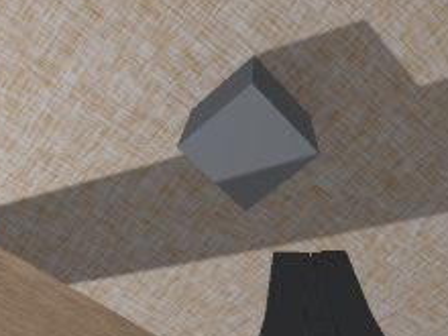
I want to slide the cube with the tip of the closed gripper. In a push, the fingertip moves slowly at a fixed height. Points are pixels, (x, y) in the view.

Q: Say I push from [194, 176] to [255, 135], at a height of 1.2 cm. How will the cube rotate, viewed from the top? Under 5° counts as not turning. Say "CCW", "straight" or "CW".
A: CCW
